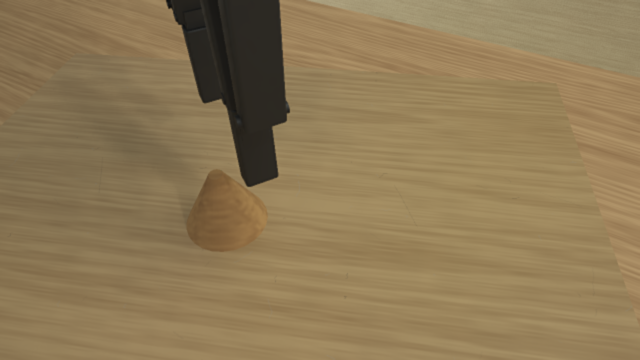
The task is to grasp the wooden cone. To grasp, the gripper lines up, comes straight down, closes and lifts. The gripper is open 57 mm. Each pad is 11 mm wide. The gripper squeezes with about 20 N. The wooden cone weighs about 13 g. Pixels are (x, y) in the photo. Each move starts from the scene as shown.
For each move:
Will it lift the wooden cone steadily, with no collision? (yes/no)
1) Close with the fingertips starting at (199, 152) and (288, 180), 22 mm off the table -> no
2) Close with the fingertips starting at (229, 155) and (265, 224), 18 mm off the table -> no
